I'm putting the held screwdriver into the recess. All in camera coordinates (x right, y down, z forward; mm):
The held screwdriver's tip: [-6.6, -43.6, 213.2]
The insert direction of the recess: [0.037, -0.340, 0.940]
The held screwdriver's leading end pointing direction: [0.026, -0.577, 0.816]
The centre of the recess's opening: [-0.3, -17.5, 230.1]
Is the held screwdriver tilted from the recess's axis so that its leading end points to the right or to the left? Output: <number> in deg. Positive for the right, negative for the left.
-0.6
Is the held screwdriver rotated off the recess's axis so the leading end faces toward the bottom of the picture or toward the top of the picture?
Up
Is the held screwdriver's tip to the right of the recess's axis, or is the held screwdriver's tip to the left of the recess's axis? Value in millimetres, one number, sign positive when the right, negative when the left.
-6
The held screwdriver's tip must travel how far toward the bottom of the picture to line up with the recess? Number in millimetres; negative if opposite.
30
